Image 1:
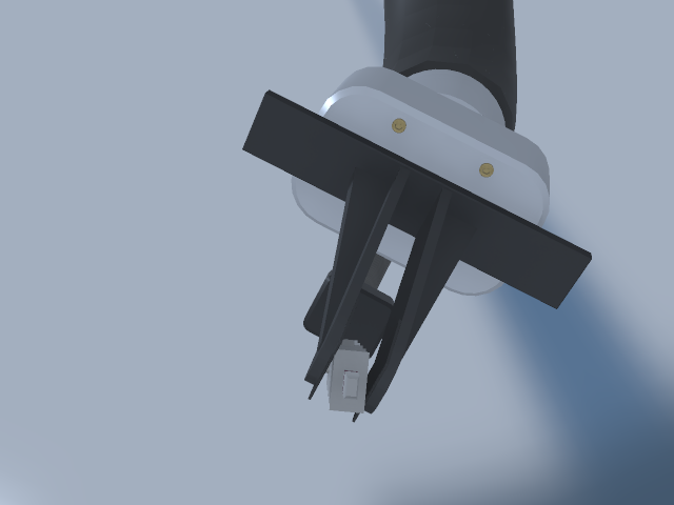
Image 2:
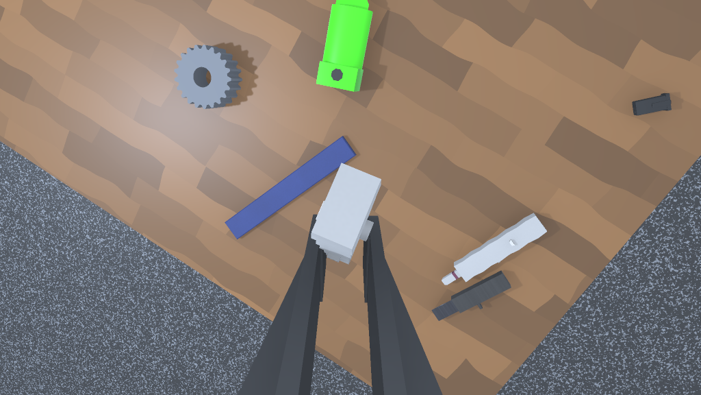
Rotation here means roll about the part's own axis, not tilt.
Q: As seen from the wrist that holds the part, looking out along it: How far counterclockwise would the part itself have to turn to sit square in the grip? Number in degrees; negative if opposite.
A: 21.4
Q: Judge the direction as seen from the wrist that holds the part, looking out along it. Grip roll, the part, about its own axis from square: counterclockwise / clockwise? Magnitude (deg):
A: 21.4 degrees clockwise
